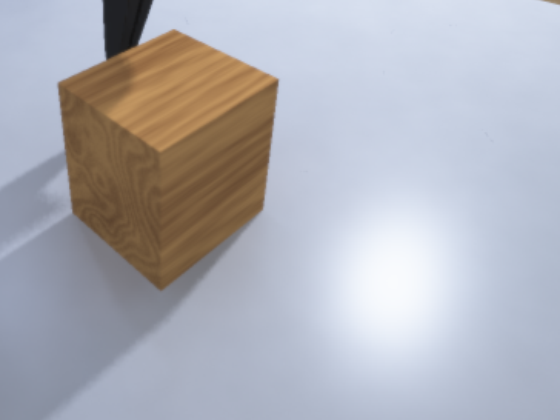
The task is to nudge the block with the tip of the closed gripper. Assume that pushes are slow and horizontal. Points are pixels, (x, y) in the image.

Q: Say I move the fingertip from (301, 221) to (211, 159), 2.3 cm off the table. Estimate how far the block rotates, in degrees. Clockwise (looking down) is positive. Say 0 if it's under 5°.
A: -24
